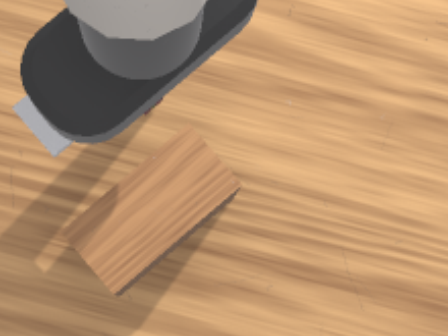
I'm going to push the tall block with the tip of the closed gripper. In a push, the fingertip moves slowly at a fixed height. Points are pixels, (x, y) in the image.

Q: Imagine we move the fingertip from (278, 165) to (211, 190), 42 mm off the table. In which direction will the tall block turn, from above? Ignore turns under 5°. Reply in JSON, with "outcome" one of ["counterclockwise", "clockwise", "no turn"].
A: {"outcome": "no turn"}
